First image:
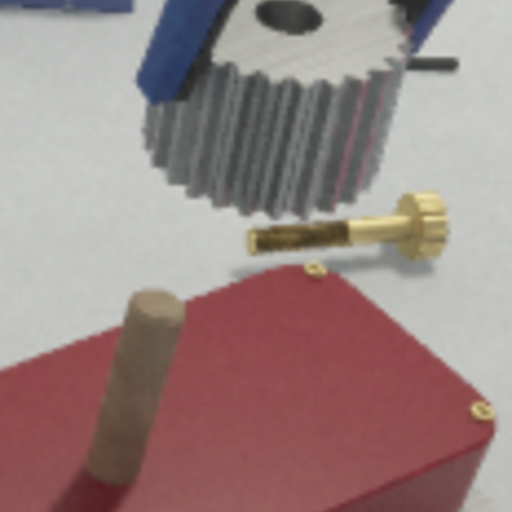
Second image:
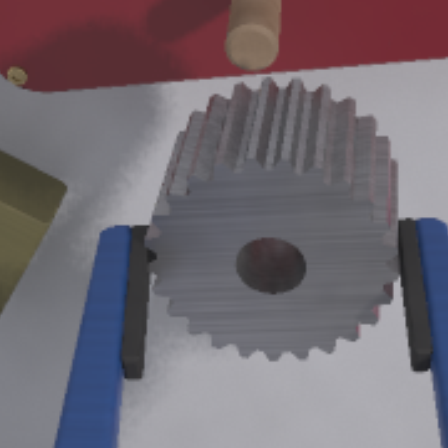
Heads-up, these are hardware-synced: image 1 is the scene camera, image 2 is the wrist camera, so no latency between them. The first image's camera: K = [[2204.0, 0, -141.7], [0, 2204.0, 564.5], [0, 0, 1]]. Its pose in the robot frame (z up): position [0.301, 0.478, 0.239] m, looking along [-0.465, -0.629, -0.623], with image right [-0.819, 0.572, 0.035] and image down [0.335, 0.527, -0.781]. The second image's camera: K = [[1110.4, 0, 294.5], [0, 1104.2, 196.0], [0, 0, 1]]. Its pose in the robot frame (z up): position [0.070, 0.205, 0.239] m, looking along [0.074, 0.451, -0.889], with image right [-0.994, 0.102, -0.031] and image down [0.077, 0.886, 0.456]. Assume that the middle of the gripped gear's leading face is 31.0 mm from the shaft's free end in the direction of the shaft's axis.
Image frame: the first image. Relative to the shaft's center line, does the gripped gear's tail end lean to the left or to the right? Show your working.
Leading end at (259, 149)
20 mm back along its center line: (286, 28)
If it were straight, that would be at (295, 30)
The difference has a component of 9.7 px to the left
At about 7.27 px/mm, that's 9.7 / 7.27 = 1.3 mm
Its tail end leans asin(1.3 / 20) = 4° that way, so its leading end points to the right
Answer: Left

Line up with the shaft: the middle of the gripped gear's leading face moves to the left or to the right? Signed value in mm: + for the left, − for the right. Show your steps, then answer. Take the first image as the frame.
Leading end at (259, 149), shaft at (158, 303)
Gap along the axis ≈ 31.0 mm
Pushed straight on, it lands at (209, 314)
Its miss has a component of 51.9 px to the right
Scale that way ≈ 6.48 px/mm
Offset = 51.9 / 6.48 = 8.0 mm
Answer: 8.0

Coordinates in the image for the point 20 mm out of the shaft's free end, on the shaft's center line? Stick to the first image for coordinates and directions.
(188, 198)

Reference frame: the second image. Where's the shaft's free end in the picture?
(251, 50)

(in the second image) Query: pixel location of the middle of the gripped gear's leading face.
(284, 177)

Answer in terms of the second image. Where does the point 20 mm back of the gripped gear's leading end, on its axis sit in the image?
(272, 257)

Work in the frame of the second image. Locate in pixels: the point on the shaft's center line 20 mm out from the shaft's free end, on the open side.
(245, 111)

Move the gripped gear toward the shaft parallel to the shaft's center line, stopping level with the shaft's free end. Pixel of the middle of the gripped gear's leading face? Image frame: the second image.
(288, 76)

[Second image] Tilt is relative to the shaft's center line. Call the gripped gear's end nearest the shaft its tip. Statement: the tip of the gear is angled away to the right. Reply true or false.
true

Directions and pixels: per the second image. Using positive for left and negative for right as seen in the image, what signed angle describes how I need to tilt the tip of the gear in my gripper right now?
3°
